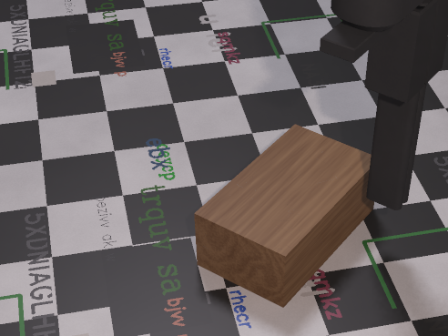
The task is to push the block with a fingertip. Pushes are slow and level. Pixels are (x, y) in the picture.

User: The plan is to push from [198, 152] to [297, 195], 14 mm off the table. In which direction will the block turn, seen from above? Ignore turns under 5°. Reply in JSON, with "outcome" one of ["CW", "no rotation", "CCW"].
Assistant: {"outcome": "CW"}
